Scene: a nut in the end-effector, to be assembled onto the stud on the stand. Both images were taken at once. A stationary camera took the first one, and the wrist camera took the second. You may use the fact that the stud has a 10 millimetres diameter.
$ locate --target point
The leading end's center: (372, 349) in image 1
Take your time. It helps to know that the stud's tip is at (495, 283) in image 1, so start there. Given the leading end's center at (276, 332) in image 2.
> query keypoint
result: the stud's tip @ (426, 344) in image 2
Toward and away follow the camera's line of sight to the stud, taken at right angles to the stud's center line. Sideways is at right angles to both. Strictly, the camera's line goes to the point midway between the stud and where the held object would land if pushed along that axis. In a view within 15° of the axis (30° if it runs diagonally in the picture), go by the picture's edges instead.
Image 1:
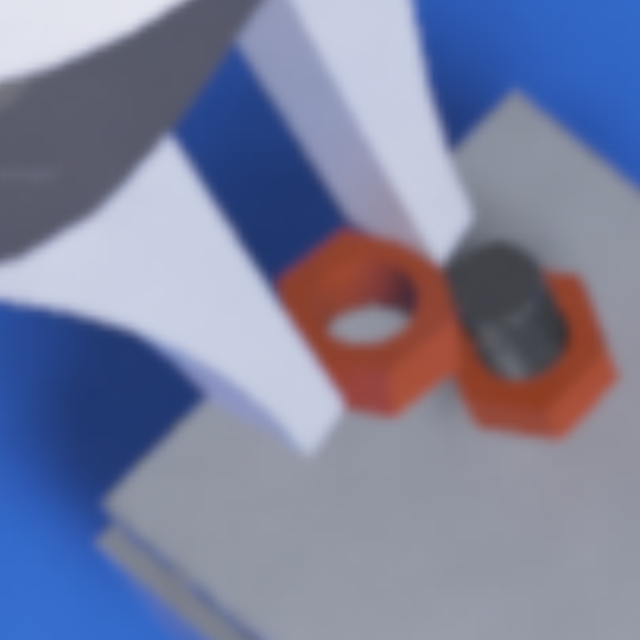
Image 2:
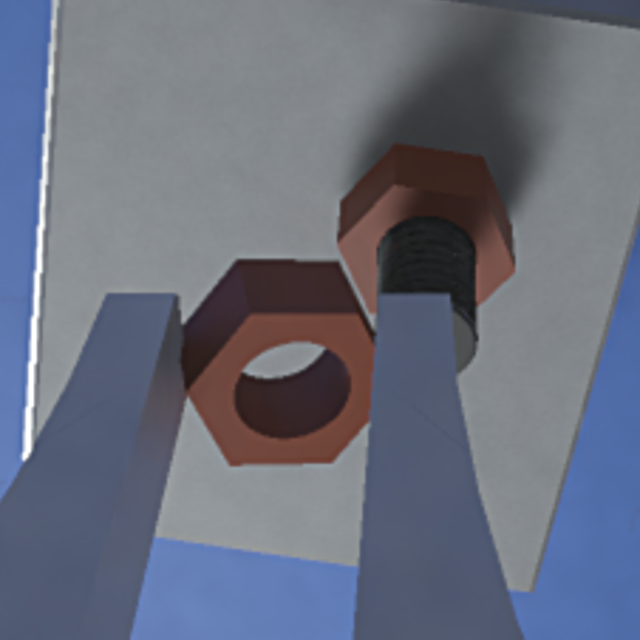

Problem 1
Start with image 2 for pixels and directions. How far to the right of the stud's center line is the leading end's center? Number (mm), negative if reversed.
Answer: -13.9

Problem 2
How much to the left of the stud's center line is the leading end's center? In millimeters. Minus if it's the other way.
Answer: 13.9

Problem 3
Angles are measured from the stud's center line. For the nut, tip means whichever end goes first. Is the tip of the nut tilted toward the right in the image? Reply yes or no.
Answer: no

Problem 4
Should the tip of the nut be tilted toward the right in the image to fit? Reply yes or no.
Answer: yes

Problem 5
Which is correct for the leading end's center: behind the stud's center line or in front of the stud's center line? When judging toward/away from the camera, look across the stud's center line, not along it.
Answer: In front

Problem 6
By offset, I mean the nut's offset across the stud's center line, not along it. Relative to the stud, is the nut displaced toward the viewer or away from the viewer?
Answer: Toward the viewer
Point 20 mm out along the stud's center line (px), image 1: (454, 200)
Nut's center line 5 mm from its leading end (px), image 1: (368, 320)
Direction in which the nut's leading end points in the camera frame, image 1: [-0.10, 0.55, 0.83]
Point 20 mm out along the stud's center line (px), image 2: (426, 496)
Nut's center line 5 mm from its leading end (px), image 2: (285, 366)
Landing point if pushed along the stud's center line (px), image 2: (280, 301)
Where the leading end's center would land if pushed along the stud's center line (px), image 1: (382, 367)

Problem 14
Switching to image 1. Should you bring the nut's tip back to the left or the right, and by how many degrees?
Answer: The right, 12°

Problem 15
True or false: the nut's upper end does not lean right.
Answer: false
